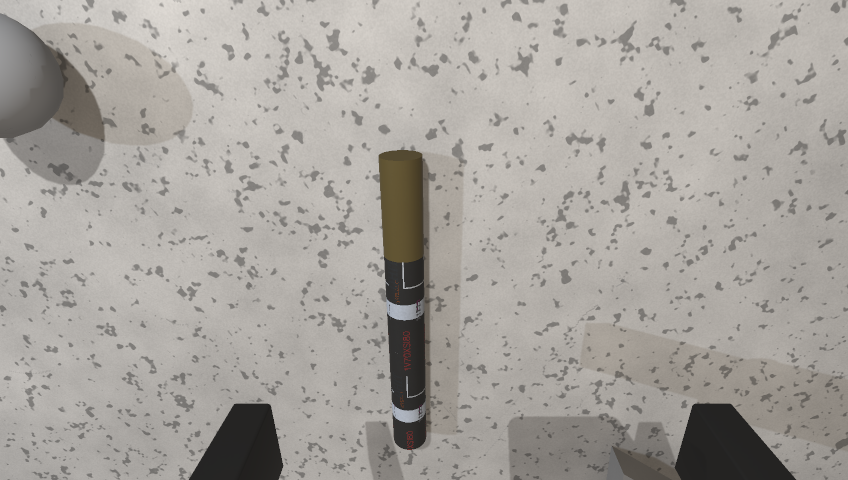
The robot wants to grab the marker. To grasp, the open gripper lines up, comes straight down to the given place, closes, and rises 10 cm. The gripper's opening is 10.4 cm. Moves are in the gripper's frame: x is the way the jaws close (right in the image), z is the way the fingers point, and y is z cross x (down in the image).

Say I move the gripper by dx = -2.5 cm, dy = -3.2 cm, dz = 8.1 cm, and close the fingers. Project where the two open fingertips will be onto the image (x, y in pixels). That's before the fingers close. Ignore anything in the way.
[267, 211] and [533, 208]

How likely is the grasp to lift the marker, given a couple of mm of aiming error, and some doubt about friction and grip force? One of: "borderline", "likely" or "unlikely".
likely

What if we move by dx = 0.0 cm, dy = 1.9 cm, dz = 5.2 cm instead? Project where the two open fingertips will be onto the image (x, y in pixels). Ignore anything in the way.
[327, 363] and [604, 362]

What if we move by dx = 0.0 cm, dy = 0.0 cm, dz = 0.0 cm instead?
[277, 435] and [682, 436]

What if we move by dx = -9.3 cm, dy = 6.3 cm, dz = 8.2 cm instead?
[159, 395] and [372, 395]
